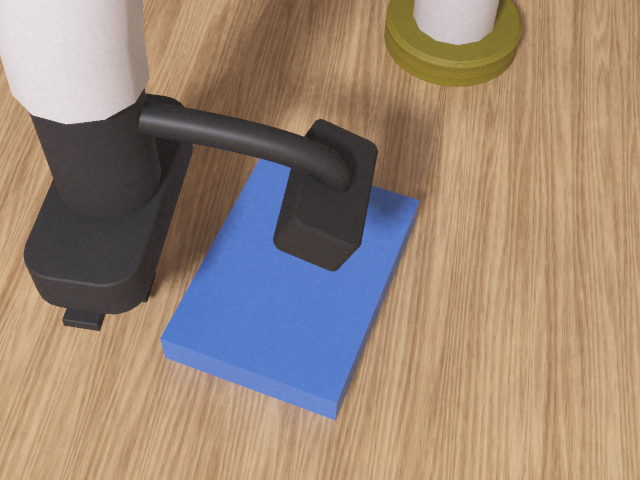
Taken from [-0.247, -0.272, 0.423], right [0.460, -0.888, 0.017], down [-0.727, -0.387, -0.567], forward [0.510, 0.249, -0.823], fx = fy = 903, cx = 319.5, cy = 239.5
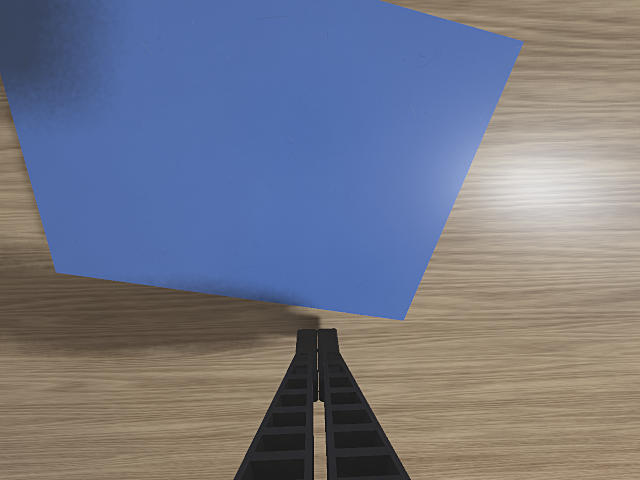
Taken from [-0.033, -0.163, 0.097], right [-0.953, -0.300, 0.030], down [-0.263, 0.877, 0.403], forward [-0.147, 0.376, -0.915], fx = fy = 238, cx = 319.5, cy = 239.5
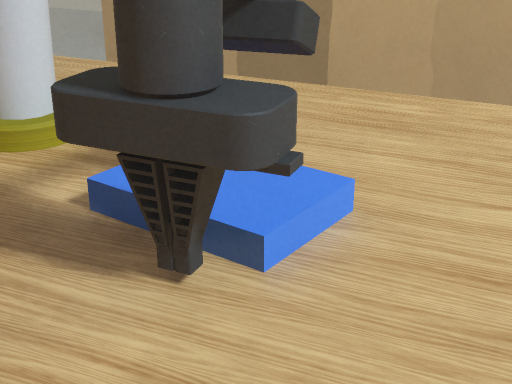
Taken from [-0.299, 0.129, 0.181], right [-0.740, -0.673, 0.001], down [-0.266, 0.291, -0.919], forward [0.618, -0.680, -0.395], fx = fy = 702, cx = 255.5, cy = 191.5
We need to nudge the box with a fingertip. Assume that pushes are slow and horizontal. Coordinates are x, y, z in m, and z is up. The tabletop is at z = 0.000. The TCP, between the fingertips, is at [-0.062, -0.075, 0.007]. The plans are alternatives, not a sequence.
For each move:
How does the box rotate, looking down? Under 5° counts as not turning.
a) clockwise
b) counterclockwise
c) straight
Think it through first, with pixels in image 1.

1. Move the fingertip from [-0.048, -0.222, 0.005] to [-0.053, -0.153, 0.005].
Center of mass: [296, 276]
Path: [399, 383] to [275, 335]
Looking along the push, its line passes 0.035 m left of the center of mass.
Pushing on the left turns it clockwise.
Answer: a

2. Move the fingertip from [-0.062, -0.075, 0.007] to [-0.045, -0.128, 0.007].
Center of mass: [296, 276]
Path: [139, 285] to [243, 301]
Looking along the push, its line passes 0.018 m right of the center of mass.
Pushing on the right turns it counterclockwise.
Answer: b

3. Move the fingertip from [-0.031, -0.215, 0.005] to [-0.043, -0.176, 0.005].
Center of mass: [296, 276]
Path: [401, 350] to [323, 337]
Looking along the push, its line passes 0.031 m left of the center of mass.
Pushing on the left turns it clockwise.
Answer: a

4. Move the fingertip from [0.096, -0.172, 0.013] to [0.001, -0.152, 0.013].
Center of mass: [296, 276]
Path: [424, 146] to [321, 250]
The line of the push goes through the center of mass.
That leaves almost no lever to turn it.
Answer: c

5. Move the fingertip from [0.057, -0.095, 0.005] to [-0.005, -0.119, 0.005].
Center of mass: [296, 276]
Path: [279, 151] to [264, 242]
Looking along the push, its line passes 0.021 m right of the center of mass.
Pushing on the right turns it counterclockwise.
Answer: b

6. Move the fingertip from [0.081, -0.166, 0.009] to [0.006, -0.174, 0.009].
Center of mass: [296, 276]
Path: [405, 164] to [362, 262]
Looking along the push, its line passes 0.030 m left of the center of mass.
Pushing on the left turns it clockwise.
Answer: a
